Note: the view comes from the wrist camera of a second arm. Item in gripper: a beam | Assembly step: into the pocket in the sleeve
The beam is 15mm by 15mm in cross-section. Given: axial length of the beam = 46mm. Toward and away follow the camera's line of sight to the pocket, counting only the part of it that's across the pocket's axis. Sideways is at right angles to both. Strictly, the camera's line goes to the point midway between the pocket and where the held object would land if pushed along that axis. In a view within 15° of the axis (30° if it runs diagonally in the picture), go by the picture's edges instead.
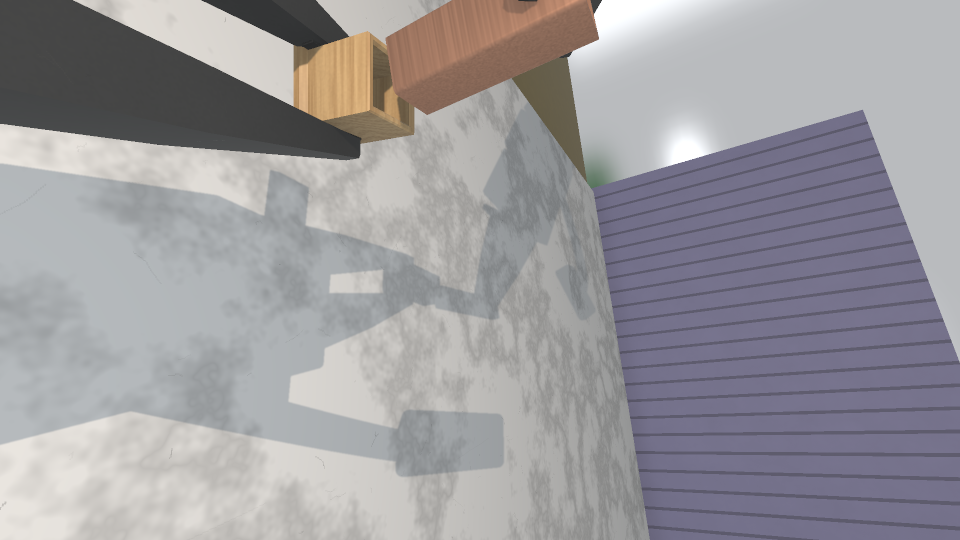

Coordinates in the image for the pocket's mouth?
(393, 86)

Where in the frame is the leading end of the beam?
(408, 78)

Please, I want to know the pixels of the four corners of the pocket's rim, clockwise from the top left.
(374, 43), (410, 70), (410, 125), (374, 105)

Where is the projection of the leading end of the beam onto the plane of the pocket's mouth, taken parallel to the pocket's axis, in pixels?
(385, 83)

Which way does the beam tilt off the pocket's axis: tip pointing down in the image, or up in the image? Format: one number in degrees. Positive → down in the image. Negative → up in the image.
10

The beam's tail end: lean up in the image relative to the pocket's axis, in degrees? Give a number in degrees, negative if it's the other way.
10

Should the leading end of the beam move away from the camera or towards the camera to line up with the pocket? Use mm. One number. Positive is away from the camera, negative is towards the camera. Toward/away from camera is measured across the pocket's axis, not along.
3.5

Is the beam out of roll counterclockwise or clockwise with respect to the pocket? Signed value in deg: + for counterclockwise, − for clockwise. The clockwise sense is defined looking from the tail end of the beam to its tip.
-2
